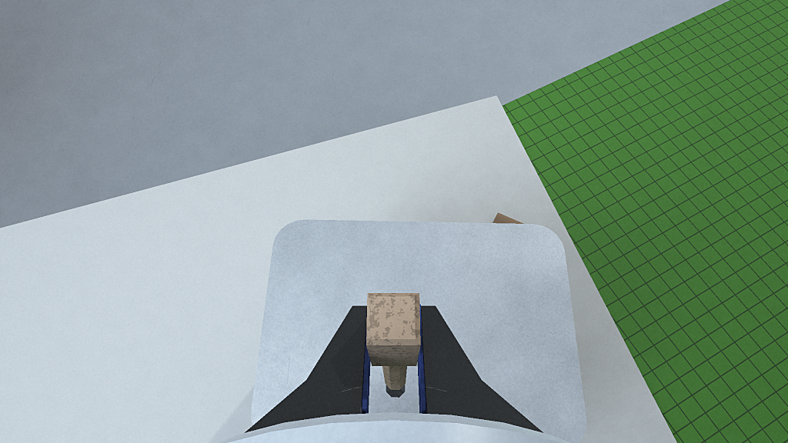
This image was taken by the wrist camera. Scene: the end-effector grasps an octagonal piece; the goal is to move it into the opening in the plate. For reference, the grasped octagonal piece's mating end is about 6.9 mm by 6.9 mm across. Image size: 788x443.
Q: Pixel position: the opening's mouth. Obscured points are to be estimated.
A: (395,387)
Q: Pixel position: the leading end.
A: (395,379)
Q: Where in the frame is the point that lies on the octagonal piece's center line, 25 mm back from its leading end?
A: (394,367)
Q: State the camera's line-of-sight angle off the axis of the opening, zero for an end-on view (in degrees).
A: 9
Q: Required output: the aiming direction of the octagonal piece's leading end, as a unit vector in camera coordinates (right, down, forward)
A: [0.01, 0.41, 0.91]
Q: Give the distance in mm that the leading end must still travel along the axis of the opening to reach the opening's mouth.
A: Can't tell exactly when looking along the axis: probably 13 to 35 mm. A side view would help.
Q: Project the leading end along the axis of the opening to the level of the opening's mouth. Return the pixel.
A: (395,389)
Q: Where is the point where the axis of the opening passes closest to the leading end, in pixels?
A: (395,377)
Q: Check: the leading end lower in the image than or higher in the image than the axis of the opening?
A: Lower
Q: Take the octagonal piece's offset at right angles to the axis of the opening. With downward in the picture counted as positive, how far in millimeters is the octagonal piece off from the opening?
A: +0.6 mm
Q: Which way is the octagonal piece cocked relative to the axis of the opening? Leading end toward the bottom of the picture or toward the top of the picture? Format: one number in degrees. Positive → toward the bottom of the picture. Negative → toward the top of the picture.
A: -2
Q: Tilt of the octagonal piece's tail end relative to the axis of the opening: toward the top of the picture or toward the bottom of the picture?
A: Down
